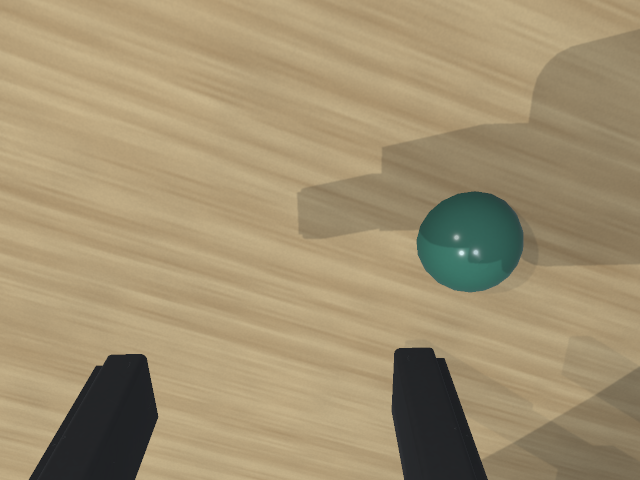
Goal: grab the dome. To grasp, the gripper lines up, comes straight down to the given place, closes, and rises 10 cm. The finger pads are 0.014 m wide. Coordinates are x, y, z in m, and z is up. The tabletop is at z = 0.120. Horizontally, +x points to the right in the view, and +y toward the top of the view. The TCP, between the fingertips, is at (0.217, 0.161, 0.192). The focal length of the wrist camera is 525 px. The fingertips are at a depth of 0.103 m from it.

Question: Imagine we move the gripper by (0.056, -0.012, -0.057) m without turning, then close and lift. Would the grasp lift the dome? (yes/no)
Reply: no
